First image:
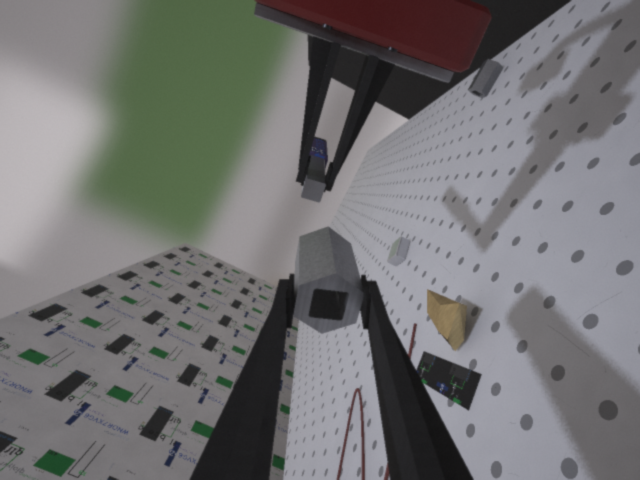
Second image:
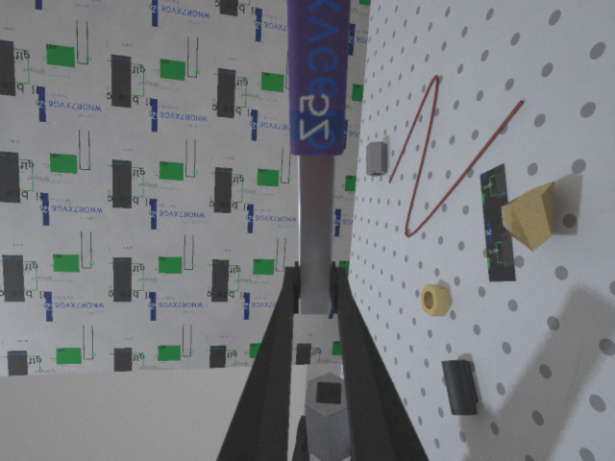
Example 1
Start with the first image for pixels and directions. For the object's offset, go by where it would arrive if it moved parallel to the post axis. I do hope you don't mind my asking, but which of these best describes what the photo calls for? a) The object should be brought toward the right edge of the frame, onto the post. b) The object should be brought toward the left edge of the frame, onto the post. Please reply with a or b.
b
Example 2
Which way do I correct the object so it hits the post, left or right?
left
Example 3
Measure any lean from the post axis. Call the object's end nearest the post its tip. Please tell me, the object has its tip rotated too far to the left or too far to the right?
Too far to the left.
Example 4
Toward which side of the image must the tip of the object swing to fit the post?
Right
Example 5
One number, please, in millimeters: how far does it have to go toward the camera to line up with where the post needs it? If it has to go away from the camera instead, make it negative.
+9.6 mm
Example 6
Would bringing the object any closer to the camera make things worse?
No
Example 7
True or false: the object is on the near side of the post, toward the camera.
False
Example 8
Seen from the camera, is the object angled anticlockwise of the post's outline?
Yes
